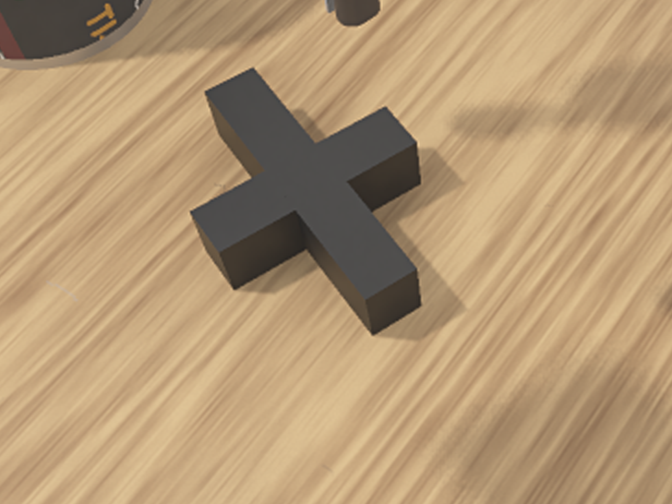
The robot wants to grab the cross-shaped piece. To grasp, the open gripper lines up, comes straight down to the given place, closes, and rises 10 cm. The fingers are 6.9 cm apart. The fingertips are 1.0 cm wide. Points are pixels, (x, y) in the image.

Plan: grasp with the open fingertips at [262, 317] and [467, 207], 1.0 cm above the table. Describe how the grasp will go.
It's held firmly, and lifts cleanly.
